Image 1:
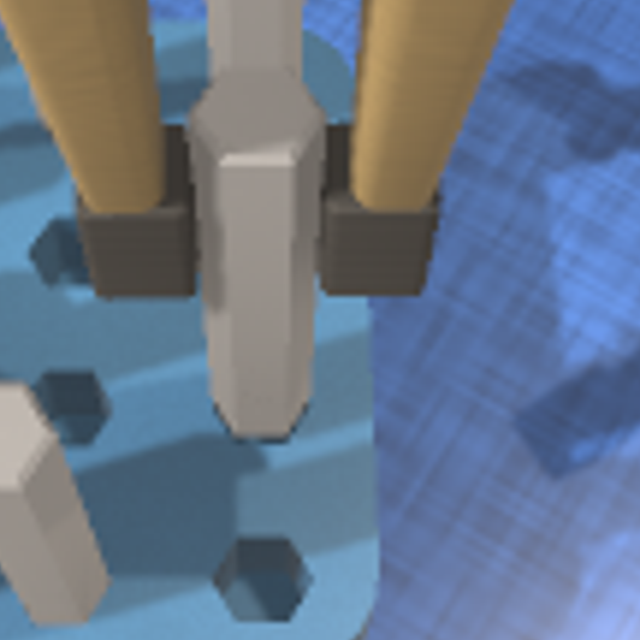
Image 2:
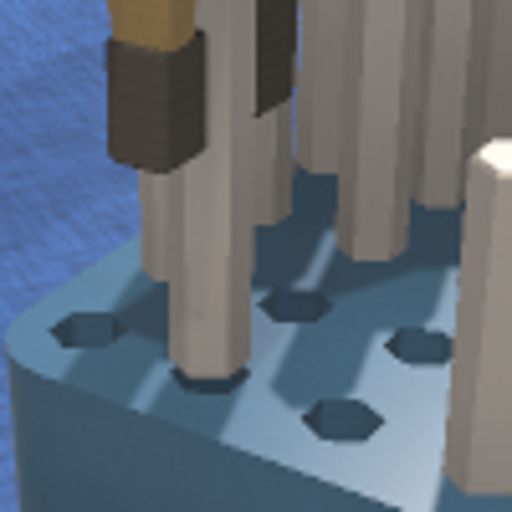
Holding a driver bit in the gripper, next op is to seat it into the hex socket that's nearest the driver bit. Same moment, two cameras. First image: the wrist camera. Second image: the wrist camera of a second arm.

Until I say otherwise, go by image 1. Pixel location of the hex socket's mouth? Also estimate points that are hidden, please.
(260, 405)
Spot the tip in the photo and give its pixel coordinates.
(260, 399)
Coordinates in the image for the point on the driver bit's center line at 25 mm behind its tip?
(259, 282)
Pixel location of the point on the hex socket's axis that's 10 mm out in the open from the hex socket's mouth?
(260, 364)
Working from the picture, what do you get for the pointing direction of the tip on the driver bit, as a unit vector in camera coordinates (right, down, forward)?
[0.03, 0.24, 0.97]
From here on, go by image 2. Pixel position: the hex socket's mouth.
(210, 373)
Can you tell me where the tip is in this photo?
(209, 361)
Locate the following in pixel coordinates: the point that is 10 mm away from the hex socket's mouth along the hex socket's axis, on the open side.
(210, 301)
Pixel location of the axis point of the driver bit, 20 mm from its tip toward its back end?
(209, 213)
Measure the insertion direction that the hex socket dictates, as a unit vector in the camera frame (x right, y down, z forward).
[-0.03, 0.81, 0.59]
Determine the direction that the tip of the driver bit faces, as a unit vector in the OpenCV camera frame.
[-0.03, 0.81, 0.59]
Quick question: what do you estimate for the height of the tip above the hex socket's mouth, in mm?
1.7
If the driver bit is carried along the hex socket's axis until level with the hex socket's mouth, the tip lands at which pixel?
(209, 373)
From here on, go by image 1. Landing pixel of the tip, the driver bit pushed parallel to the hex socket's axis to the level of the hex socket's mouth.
(260, 405)
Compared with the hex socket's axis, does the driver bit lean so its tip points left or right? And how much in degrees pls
0°
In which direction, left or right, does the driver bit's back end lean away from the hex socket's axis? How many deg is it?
0°
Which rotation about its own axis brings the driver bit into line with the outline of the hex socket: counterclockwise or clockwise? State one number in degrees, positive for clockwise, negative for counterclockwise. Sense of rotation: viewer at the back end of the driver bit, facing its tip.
0
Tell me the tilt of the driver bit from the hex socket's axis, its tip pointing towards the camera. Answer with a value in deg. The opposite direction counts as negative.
0
